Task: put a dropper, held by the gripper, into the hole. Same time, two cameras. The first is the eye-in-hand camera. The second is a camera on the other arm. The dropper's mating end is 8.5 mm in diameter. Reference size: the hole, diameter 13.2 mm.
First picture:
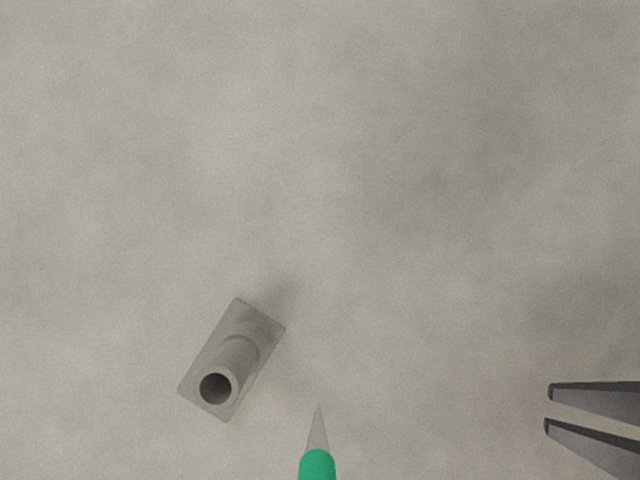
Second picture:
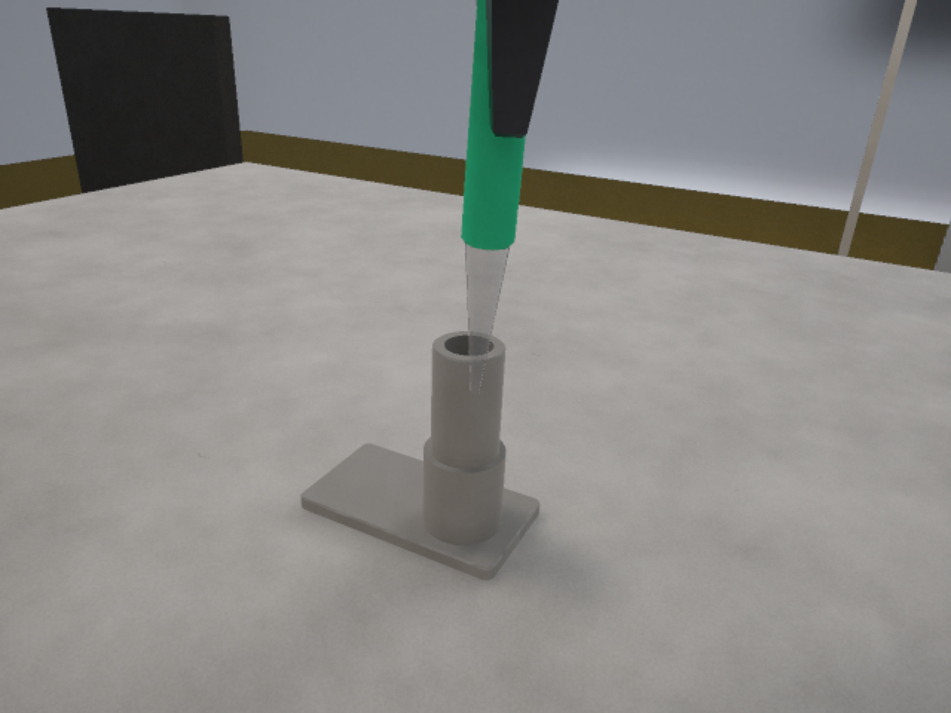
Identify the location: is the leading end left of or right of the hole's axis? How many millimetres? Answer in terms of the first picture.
Right, 40 mm
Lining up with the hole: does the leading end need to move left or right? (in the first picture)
Left
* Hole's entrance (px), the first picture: [215, 388]
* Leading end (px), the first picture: [318, 406]
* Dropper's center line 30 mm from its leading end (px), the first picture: [317, 461]
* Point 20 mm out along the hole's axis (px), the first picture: [195, 418]
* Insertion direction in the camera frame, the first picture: [0.00, -0.01, 1.00]
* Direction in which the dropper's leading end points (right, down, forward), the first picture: [0.01, 0.02, 1.00]
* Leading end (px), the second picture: [474, 392]
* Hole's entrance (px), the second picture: [469, 345]
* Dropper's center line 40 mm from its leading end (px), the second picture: [491, 197]
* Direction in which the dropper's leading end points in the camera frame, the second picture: [-0.08, 0.90, 0.42]
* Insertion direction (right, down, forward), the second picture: [-0.04, 0.90, 0.43]
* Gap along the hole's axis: 8 mm
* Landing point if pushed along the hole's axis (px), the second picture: [473, 427]
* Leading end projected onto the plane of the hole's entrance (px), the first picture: [318, 394]
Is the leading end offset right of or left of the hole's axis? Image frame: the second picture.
Right
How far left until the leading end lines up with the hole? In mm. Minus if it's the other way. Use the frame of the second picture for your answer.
2
